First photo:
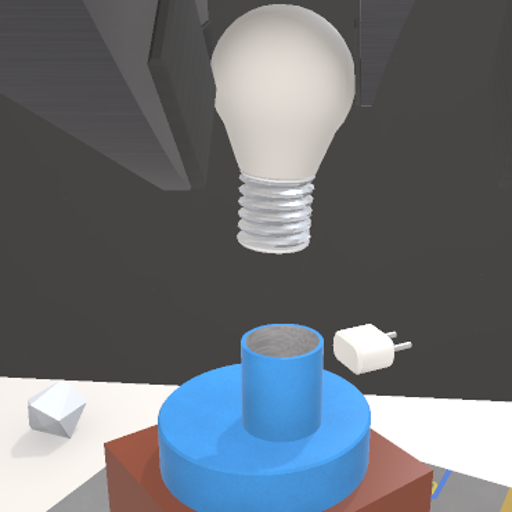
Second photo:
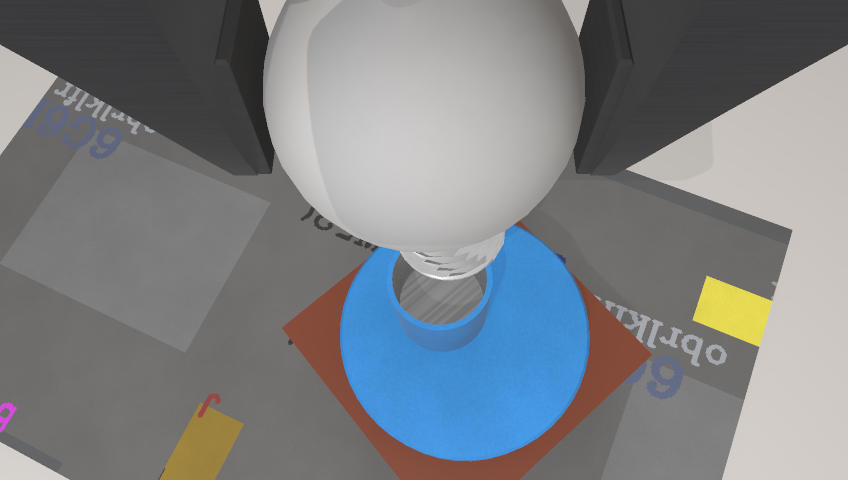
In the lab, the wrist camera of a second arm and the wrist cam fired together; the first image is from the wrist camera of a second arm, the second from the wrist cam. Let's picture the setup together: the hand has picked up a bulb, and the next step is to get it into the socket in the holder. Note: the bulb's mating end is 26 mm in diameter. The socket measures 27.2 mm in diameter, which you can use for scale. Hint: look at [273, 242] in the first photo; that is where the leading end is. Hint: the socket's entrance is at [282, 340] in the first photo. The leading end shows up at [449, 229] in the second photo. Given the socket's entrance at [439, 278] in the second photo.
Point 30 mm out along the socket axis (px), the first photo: [282, 263]
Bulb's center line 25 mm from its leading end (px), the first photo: [277, 172]
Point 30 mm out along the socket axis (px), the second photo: [436, 242]
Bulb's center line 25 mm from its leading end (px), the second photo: [440, 182]
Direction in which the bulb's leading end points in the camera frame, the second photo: [0.11, 0.35, 0.93]
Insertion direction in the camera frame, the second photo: [0.05, 0.34, 0.94]
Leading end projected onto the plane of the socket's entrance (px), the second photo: [451, 276]
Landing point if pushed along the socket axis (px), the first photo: [273, 340]

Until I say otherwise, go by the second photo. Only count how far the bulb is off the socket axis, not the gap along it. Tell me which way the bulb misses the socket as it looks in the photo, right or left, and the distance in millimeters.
Right, 3.3 millimeters

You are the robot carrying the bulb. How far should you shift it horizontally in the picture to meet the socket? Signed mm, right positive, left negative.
-3.3 mm
